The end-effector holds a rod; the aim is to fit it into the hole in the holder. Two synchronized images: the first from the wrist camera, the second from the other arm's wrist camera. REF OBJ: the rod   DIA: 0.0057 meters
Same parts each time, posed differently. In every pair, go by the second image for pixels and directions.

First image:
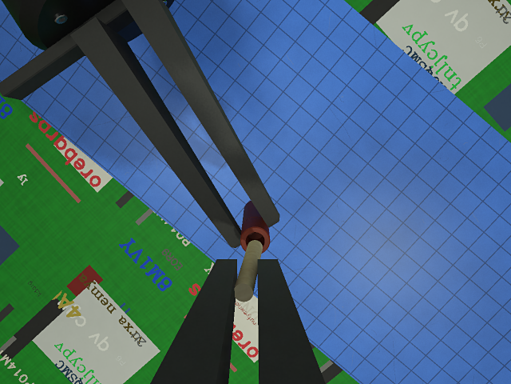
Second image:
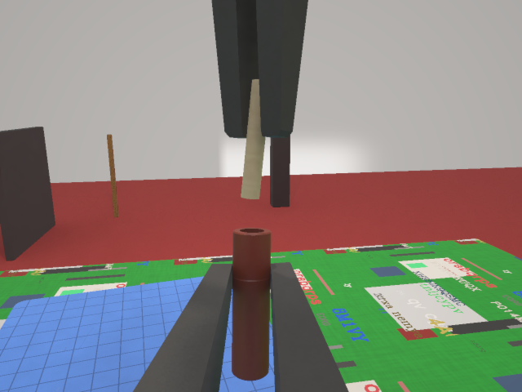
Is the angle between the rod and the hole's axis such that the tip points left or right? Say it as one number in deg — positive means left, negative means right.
5
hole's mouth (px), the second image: (252, 230)
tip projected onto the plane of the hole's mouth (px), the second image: (249, 231)
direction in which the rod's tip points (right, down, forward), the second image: [-0.10, 0.99, 0.12]
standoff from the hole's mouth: 10.3 mm

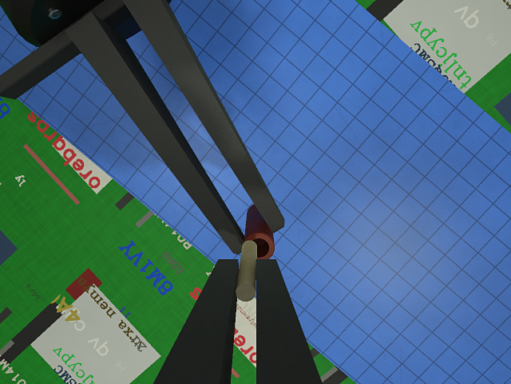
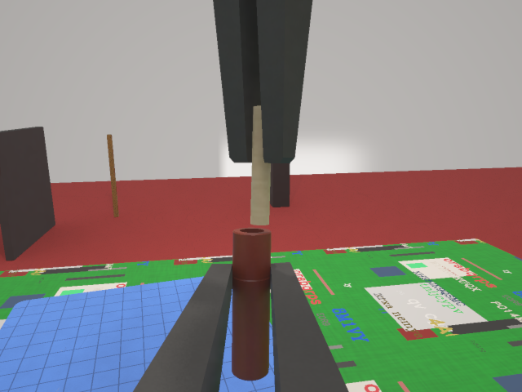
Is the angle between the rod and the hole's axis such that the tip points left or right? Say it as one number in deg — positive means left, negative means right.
1
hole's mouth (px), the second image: (252, 230)
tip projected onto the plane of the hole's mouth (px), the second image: (259, 232)
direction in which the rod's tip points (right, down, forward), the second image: [-0.03, 1.00, 0.09]
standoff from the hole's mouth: 2.6 mm

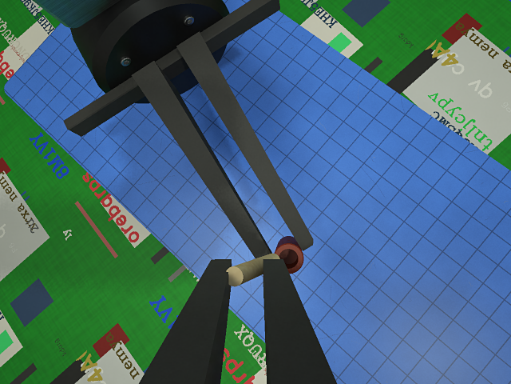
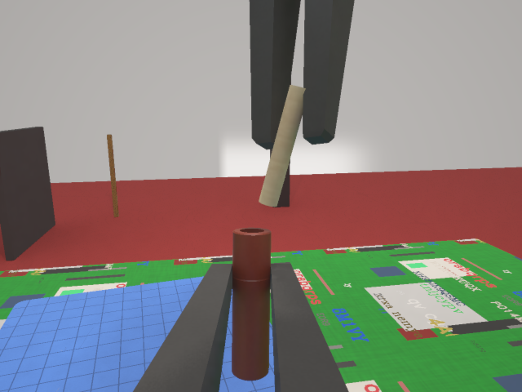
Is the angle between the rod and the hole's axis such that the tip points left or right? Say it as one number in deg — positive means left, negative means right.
14
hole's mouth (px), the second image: (252, 230)
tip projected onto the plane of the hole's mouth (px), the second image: (267, 232)
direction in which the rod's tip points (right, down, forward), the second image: [-0.25, 0.94, 0.22]
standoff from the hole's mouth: 8.9 mm

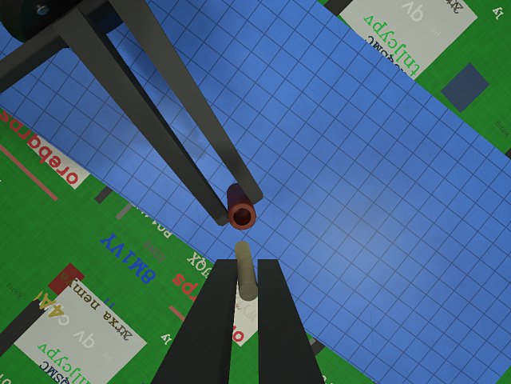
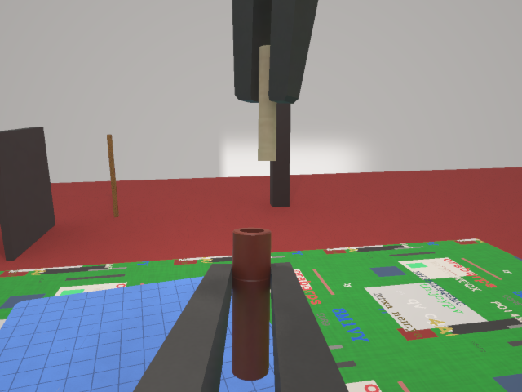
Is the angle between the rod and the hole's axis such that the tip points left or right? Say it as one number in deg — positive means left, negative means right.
0
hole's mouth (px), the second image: (252, 230)
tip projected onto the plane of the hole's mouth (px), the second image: (265, 228)
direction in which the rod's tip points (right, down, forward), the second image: [-0.01, 1.00, 0.08]
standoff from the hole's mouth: 21.7 mm
